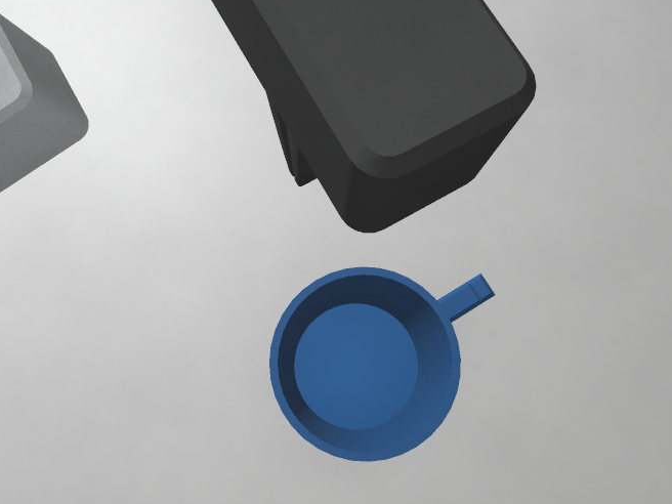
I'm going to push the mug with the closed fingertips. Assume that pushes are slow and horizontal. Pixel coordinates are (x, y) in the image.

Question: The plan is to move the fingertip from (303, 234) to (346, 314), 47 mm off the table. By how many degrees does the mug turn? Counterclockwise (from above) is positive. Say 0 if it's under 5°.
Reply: 0
